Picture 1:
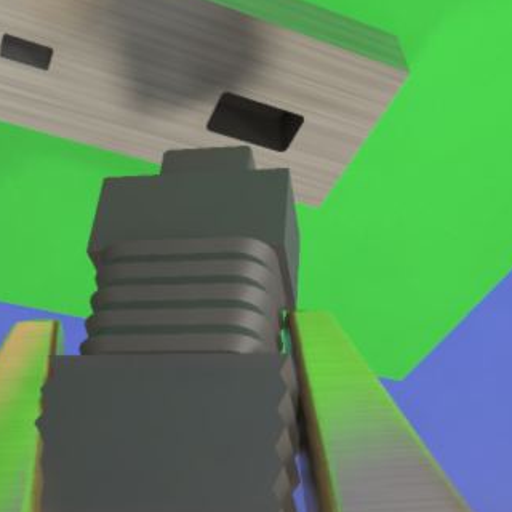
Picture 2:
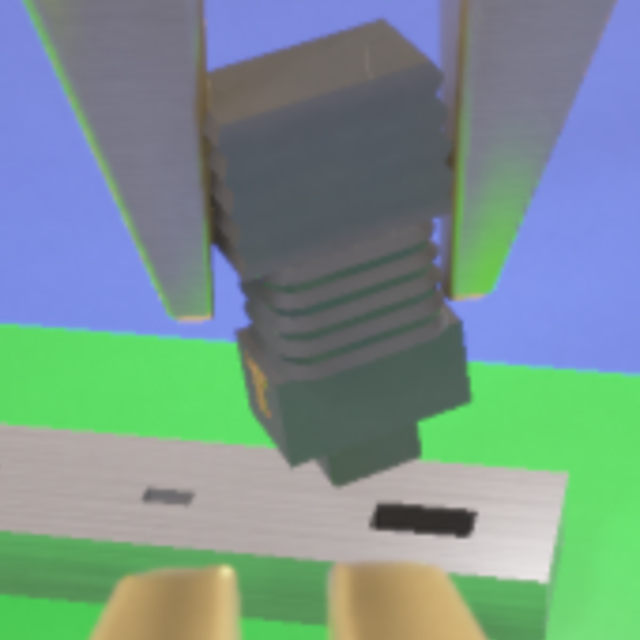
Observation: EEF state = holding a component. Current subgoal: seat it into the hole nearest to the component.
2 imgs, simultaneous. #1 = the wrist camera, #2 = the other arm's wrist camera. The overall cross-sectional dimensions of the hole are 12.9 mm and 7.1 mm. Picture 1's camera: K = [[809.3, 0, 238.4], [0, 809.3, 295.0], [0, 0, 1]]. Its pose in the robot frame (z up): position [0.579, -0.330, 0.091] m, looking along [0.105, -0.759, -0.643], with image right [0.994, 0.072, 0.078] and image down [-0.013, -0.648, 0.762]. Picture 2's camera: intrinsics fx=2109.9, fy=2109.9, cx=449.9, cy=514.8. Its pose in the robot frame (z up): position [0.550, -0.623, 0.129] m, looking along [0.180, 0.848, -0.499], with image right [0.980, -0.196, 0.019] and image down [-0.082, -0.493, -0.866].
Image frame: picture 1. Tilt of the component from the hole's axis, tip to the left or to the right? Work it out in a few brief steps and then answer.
Tip at (211, 163)
30 mm back along its center line: (184, 356)
If it were straight, that would be at (226, 341)
The difference has a component of 45.0 px to the left
At about 8.91 px/mm, that's 45.0 / 8.91 = 5.1 mm
Its back end leans asin(5.1 / 30) = 10° that way, so its tip points to the right
So: right

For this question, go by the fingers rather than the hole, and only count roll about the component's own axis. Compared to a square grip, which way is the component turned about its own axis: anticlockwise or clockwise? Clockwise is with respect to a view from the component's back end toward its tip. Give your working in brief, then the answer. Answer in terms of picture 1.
Across its tip, its midline runs from (170, 165) to (253, 161)
Square in the fingers, that would run from (169, 159) to (253, 167)
So it's rolled about 12° anticlockwise
So: anticlockwise

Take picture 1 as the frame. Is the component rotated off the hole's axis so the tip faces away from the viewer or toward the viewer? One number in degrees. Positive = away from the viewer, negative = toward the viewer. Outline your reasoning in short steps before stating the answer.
If it were straight, the component would be seen about 41° from end-on
It's seen about 47° from end-on
Its back end leans 47 - 41 = 6° away from the viewer, so its tip points toward the viewer
So: -6

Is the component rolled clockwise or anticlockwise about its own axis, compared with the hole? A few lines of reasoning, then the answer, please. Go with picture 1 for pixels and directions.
Across its tip, its midline runs from (170, 165) to (253, 161)
Matched to the hole, that would run from (172, 148) to (249, 177)
So it's rolled about 33° anticlockwise
So: anticlockwise

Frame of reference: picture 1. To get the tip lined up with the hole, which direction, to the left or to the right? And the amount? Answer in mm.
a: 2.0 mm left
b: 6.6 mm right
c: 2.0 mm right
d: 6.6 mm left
b

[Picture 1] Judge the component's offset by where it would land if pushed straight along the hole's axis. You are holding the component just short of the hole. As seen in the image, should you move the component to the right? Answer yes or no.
Yes

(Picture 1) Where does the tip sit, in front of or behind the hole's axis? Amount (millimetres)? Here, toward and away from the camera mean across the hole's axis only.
in front, 1.2 mm

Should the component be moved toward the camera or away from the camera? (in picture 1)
away from the camera

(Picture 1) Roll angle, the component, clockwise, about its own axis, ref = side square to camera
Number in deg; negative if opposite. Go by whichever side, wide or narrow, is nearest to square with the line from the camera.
-16
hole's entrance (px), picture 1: (255, 123)
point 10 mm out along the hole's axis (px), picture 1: (262, 169)
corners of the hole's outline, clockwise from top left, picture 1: (223, 90), (306, 117), (284, 153), (204, 129)
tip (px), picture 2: (369, 460)
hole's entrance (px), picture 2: (423, 519)
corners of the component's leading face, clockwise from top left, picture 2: (317, 464), (402, 433), (421, 457), (336, 488)
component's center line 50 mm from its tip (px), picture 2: (307, 86)
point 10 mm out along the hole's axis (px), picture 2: (424, 448)
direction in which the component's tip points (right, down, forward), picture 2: [0.11, 0.78, 0.61]
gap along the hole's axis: 8.8 mm
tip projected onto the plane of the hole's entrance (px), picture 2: (369, 523)
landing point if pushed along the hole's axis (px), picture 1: (208, 122)
